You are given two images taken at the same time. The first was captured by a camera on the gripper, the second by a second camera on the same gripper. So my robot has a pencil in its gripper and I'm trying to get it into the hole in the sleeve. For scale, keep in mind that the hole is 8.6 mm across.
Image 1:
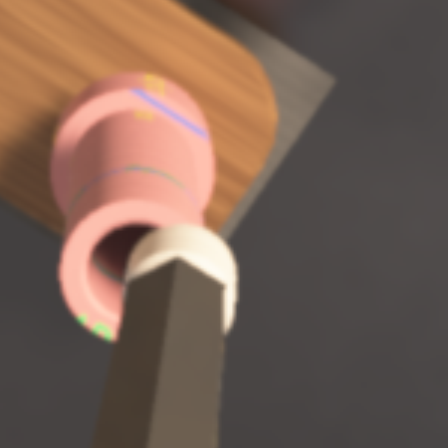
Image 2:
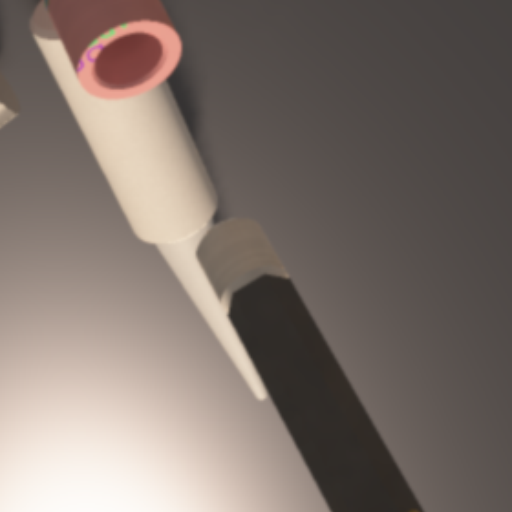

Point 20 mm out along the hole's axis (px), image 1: (137, 341)
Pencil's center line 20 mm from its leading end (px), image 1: (169, 357)
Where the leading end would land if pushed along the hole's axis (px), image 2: (155, 91)
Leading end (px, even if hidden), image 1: (181, 272)
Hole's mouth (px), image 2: (129, 61)
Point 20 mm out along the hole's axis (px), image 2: (191, 189)

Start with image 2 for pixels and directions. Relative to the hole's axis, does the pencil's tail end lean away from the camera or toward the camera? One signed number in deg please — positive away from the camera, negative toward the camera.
-3
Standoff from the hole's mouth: 23.1 mm
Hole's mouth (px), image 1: (135, 272)

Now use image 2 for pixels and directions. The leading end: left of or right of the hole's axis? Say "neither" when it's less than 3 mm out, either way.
neither

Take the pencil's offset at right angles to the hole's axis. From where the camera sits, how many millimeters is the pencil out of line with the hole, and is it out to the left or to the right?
1.2 mm, to the right

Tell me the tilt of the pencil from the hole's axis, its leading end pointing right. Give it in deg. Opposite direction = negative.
-3

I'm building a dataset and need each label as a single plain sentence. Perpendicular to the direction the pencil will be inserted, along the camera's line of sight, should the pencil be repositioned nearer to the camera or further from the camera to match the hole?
It should be repositioned nearer to the camera.

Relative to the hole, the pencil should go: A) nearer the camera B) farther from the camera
A
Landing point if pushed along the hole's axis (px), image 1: (174, 199)
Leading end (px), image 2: (225, 237)
